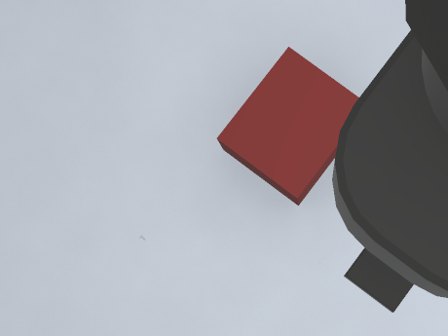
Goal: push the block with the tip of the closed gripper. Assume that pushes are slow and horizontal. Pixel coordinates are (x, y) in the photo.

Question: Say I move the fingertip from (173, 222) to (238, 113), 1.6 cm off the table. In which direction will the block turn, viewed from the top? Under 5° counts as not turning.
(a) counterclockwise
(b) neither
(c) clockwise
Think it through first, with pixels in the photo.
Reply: In the photo, it goes mostly up.
The center of mass is at (293, 127).
The push's line passes left of the center of mass.
Pushing up, left of the center of mass, turns it clockwise.
Answer: c
